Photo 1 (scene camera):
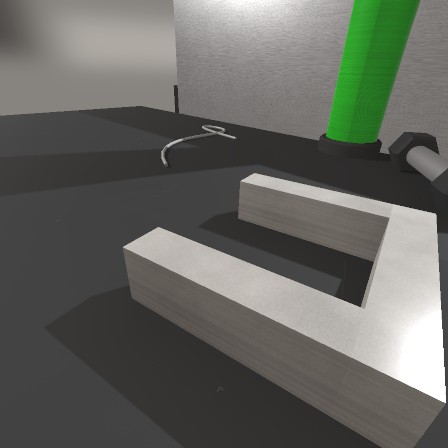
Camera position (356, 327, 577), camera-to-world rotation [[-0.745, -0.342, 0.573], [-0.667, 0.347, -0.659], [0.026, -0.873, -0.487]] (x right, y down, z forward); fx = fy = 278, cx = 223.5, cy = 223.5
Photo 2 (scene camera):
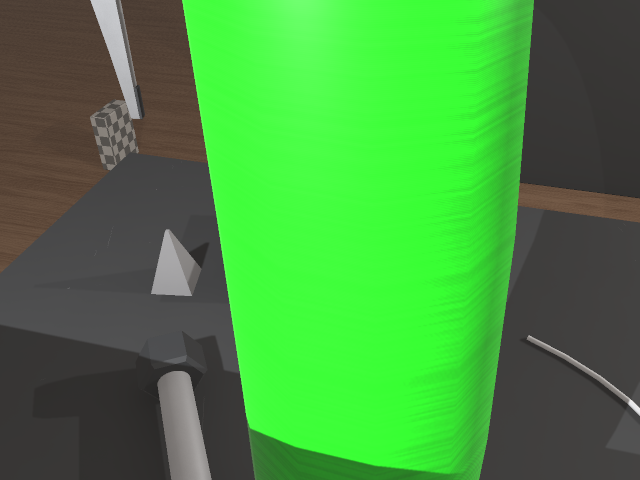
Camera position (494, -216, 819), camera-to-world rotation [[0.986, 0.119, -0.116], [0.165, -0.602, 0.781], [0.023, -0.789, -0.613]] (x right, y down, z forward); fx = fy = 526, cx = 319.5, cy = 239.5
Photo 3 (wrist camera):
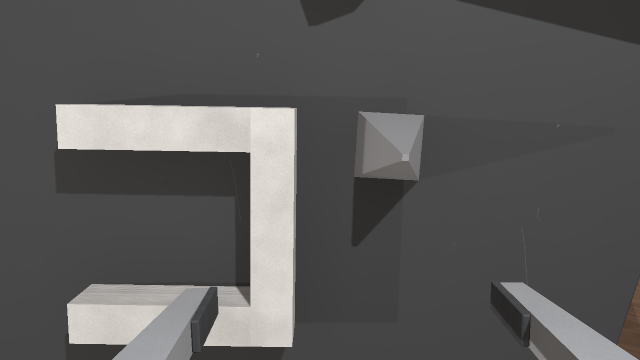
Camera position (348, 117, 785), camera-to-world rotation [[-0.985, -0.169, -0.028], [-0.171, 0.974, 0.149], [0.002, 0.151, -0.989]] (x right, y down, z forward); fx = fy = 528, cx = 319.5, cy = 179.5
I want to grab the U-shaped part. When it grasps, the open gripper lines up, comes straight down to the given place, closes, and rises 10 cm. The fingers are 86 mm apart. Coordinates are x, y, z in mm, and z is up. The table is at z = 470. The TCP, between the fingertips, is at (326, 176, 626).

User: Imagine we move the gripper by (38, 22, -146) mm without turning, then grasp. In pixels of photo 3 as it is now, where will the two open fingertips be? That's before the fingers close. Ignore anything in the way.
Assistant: (195, 231) and (340, 229)

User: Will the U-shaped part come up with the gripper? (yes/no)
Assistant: yes

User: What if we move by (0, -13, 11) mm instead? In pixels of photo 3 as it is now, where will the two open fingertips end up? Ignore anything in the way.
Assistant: (217, 271) and (511, 265)
